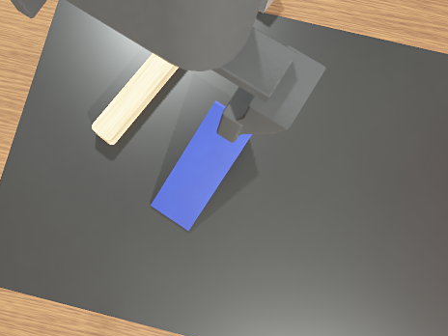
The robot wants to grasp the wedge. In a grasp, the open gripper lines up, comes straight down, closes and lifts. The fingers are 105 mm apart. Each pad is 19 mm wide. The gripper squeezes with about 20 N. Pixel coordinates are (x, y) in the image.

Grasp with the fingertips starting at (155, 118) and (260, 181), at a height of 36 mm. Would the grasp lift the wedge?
No
